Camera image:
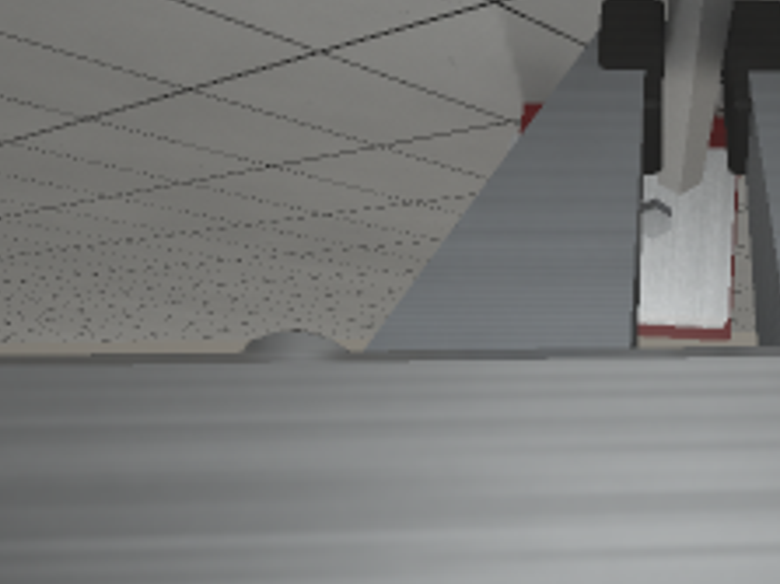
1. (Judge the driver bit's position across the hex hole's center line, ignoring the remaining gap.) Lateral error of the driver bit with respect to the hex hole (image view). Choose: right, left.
Right
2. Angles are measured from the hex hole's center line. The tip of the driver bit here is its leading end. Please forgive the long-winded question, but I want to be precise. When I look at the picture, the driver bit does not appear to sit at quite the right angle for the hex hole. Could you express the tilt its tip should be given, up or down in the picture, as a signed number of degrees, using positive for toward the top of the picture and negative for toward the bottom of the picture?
+7°
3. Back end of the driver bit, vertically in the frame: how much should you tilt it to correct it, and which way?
7°, down
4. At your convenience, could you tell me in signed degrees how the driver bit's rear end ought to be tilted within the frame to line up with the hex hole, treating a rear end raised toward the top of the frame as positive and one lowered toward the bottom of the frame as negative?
-7°
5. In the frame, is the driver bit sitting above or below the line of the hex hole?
Below
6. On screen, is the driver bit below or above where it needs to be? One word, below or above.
below
